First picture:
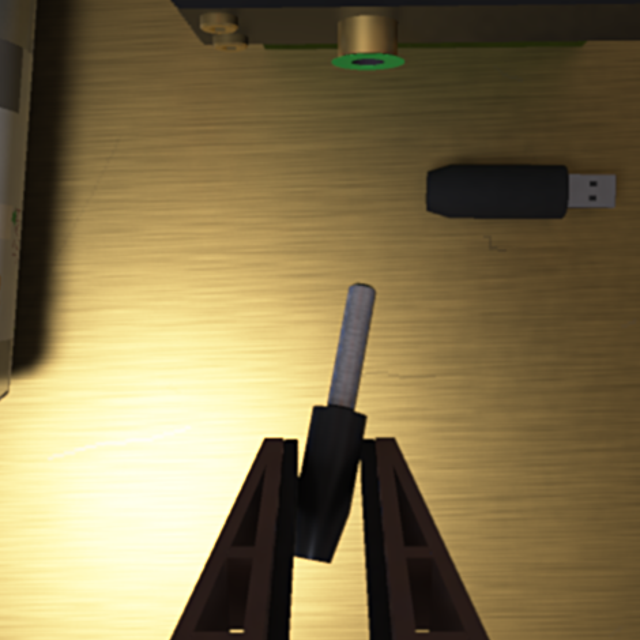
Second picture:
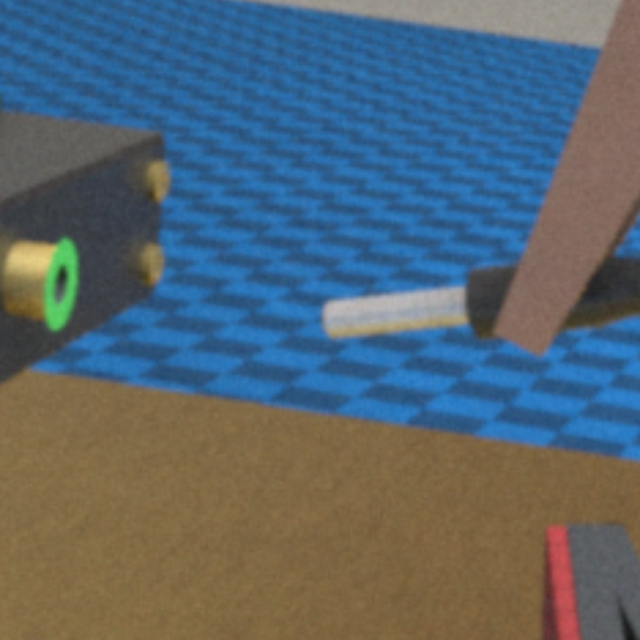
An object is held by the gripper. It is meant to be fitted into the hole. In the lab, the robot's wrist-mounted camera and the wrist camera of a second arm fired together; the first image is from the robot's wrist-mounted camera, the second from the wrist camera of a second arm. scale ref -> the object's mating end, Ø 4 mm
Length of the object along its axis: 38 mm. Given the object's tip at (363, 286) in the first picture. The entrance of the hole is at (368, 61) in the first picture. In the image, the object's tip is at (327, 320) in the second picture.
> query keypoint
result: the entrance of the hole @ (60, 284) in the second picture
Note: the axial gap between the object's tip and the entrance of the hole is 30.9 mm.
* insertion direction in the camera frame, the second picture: [-0.97, -0.17, 0.20]
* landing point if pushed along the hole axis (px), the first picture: (363, 60)
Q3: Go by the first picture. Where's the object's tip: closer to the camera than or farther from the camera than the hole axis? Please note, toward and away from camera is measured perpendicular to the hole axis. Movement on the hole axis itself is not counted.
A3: closer
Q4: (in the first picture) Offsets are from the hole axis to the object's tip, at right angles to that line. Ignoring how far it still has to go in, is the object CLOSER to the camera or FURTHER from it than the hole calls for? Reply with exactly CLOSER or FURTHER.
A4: CLOSER
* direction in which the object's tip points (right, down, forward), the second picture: [-0.90, 0.05, 0.44]
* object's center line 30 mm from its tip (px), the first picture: (323, 499)
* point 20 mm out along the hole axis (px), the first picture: (367, 207)
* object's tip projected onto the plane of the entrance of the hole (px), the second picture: (59, 280)
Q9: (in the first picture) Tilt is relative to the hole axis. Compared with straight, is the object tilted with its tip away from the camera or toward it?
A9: It's tilted with its tip away from the camera.
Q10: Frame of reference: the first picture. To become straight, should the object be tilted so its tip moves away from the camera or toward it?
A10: It should be tilted so its tip moves toward the camera.
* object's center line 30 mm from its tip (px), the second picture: (585, 292)
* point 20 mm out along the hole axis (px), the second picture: (232, 311)
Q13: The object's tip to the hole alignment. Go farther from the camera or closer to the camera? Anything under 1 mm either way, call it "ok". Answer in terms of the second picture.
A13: ok
